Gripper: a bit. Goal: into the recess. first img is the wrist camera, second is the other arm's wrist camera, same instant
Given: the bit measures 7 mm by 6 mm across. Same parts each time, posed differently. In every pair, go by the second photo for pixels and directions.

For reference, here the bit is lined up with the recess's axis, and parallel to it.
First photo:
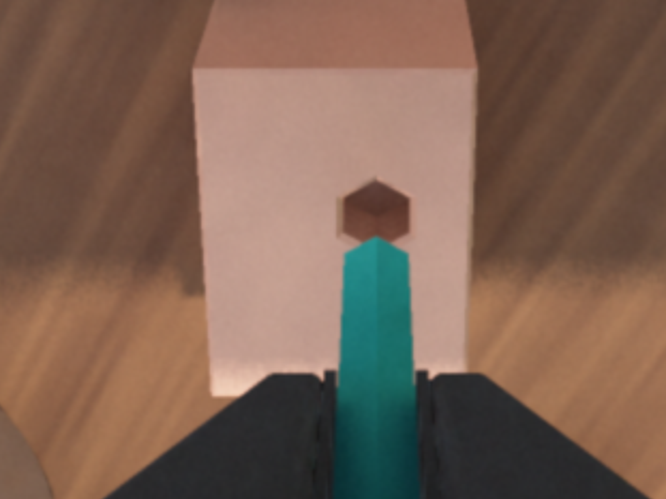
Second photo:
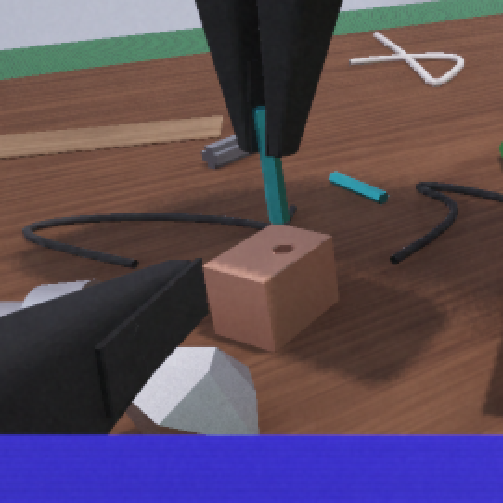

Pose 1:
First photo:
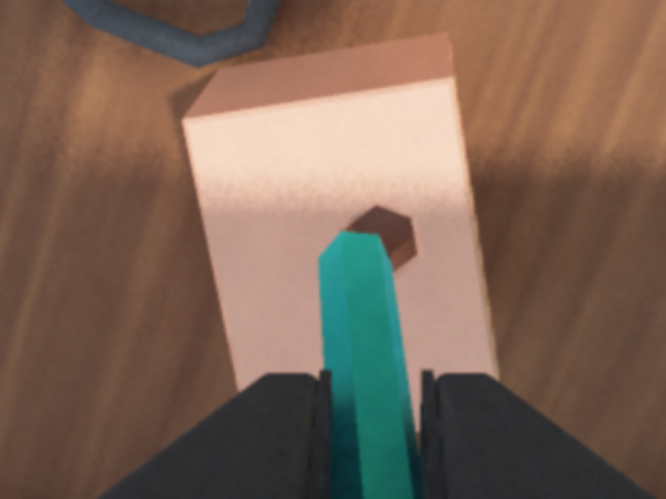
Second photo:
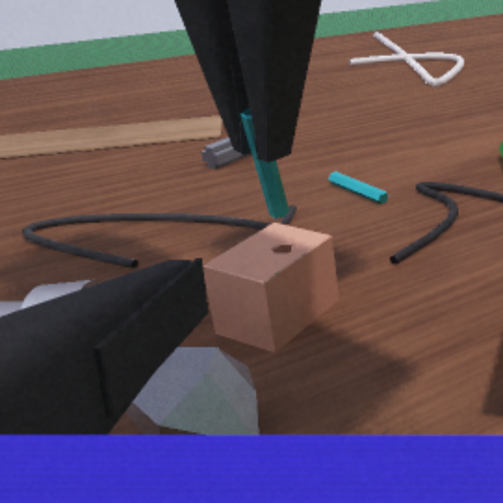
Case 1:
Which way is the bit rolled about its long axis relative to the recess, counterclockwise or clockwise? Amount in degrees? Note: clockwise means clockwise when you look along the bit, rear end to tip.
12.2 degrees counterclockwise

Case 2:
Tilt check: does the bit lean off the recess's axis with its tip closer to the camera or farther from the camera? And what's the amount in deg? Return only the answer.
11.1 degrees farther

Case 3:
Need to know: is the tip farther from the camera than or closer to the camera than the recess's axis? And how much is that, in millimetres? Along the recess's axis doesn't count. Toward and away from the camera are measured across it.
3.0 mm farther
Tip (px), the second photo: [279, 213]
